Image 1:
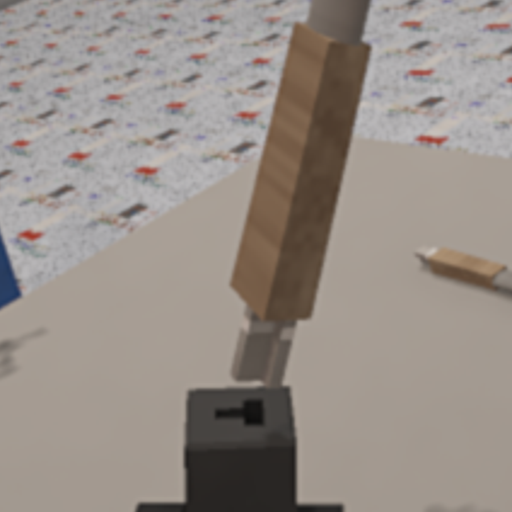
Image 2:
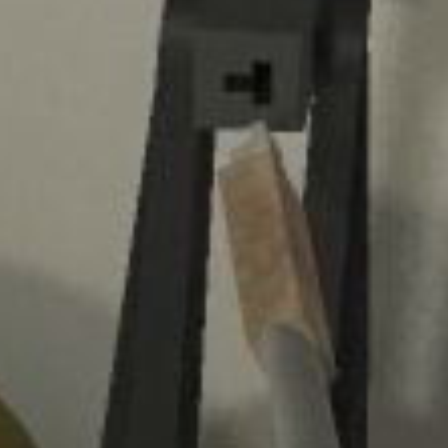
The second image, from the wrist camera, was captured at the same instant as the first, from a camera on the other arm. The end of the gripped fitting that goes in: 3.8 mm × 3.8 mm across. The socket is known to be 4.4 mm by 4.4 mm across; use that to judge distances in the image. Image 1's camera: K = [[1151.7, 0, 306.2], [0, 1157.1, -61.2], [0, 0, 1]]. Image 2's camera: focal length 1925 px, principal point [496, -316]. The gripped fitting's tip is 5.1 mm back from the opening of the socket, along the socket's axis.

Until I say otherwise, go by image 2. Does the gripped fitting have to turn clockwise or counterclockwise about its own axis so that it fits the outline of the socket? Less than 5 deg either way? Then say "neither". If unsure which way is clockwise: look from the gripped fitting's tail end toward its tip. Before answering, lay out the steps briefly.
Across its tip, its midline runs from [231, 156] to [272, 135]
Matched to the socket, that would run from [229, 147] to [274, 144]
So it's rolled about 26° counterclockwise
Answer: clockwise

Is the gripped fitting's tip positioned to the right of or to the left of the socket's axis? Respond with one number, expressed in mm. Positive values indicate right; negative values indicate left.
+1.8

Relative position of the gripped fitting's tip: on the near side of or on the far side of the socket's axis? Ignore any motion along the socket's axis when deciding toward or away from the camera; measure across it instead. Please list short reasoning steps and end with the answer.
Image 2: tip at [252, 146], socket at [248, 83]
Image 1: tip at [251, 377], socket at [239, 412]
Let g be the gap along the axis, d the offset away from image 2's camera, and s the offset to the right in image 2
s ≈ 1.8 mm
In image 2 it looks 5.0 mm out along the axis: 0.48 g + 0.88 d - 0.01 s = 5.0
In image 1 it looks 2.8 mm out along the axis: 0.87 g - 0.49 d - 0.11 s = 2.8
Solving: g = 5.1 mm, d = 2.9 mm
Answer: far side

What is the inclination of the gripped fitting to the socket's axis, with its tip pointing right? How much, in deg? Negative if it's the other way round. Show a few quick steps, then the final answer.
Tip at [252, 146]
30 mm back along its center line: [291, 353]
If it were straight, that would be at [193, 358]
The difference has a component of 92.2 px right
At about 14.19 px/mm, that's 92.2 / 14.19 = 6.5 mm
Its tail end leans asin(6.5 / 30) = 13° that way, so its tip points left
Answer: -13
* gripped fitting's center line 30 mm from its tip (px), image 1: [330, 44]
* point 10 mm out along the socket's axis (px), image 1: [238, 307]
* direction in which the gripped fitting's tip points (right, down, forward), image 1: [-0.22, 0.97, 0.11]
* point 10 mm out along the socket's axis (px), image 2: [231, 139]
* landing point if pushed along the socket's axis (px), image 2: [259, 117]
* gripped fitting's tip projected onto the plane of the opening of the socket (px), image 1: [252, 432]

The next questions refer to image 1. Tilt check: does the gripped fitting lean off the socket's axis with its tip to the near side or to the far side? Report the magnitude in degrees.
near side, 1 deg

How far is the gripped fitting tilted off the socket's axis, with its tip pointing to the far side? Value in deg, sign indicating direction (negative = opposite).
-1

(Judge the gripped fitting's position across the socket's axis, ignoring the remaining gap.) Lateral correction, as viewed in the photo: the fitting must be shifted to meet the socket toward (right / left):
Left

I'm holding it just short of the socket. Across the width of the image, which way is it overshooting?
To the right.
